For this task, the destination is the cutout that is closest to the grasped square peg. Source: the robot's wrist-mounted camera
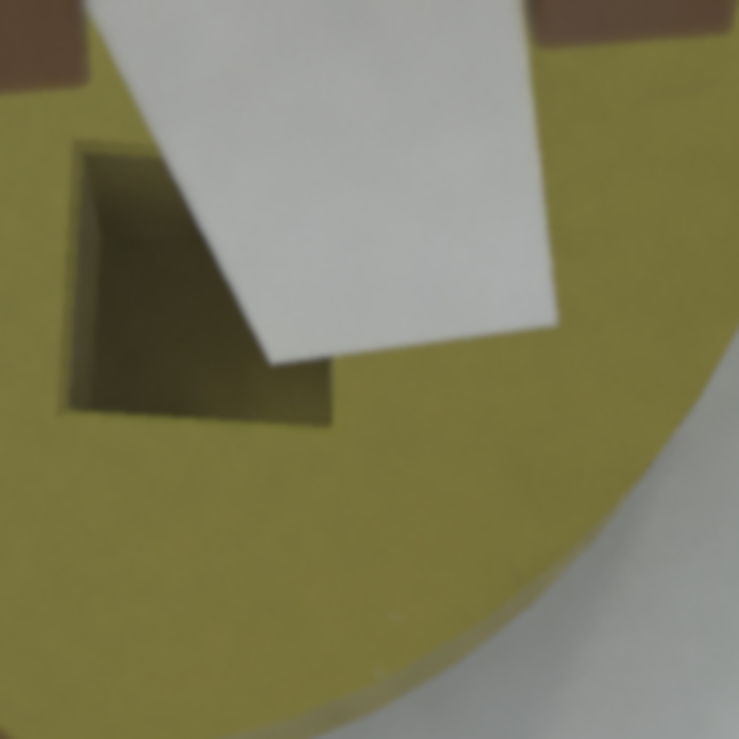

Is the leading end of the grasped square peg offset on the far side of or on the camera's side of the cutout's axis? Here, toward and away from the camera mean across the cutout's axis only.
Camera's side

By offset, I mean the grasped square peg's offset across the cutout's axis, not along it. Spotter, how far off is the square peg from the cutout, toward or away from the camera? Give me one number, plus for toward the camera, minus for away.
+5 mm

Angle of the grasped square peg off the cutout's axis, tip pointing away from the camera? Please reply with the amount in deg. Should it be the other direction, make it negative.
-3

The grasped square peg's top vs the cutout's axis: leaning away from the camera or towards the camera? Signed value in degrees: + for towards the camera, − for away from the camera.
-3

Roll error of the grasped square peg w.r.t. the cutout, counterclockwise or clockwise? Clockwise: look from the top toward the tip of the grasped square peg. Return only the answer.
Counterclockwise

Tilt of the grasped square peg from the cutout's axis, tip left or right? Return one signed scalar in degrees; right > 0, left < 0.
10

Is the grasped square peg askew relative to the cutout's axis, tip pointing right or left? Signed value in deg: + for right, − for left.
10

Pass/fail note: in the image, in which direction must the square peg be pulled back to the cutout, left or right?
Left

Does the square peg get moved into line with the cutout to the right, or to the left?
left

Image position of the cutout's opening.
(206, 286)

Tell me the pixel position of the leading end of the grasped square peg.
(400, 209)

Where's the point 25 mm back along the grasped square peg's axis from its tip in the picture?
(343, 11)

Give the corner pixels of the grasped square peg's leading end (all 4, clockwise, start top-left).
(254, 100), (520, 60), (549, 320), (279, 357)

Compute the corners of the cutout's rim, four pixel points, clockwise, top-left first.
(81, 148), (345, 166), (331, 425), (66, 408)

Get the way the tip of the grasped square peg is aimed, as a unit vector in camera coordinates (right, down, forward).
[0.11, 0.10, 0.99]

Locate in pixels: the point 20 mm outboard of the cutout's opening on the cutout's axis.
(198, 192)

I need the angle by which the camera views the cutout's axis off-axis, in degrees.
17°

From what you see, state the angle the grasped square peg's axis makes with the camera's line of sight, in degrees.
23°

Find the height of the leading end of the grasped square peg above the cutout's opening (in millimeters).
33 mm

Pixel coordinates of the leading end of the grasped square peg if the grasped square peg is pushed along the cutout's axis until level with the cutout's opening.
(374, 361)
